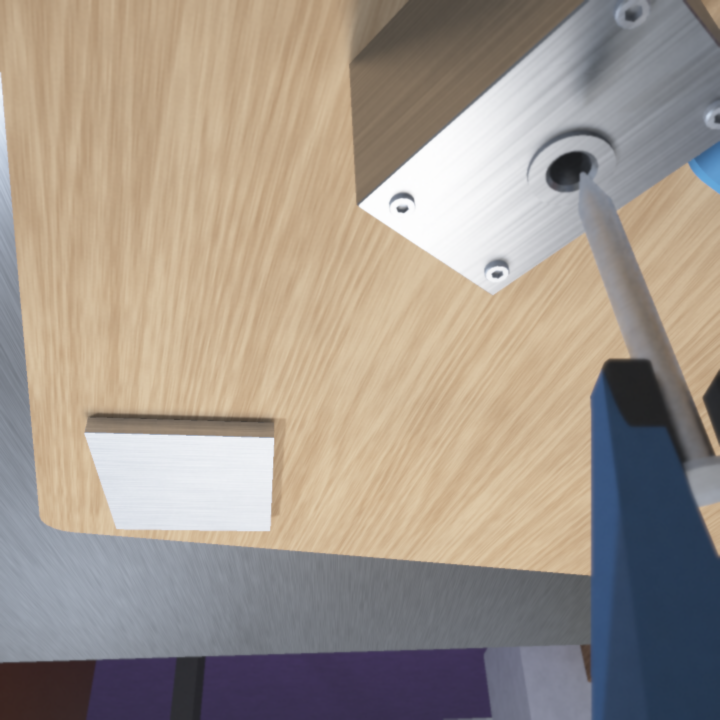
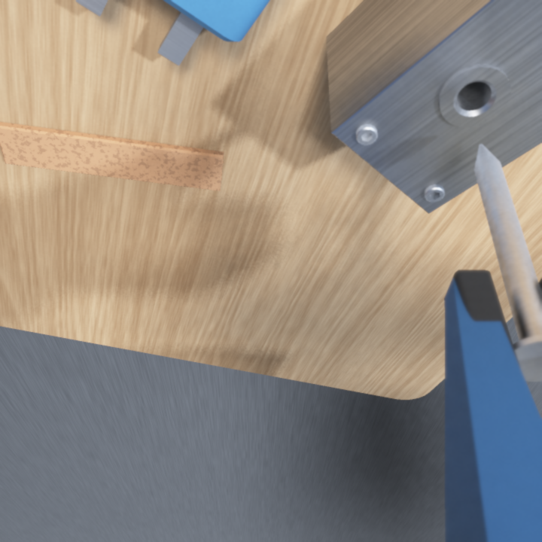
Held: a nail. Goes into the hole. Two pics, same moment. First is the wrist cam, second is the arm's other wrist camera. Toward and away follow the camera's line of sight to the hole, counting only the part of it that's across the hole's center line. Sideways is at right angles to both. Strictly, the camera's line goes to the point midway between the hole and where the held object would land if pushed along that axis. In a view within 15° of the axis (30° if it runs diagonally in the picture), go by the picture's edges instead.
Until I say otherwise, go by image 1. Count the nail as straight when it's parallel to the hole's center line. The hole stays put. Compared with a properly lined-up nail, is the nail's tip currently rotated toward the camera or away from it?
The tip is rotated 2° toward the camera.
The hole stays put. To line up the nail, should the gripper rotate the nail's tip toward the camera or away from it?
Rotate the tip 2° away from the camera.
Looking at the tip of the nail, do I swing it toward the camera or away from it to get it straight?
Away
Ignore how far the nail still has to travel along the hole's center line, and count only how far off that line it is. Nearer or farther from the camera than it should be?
nearer
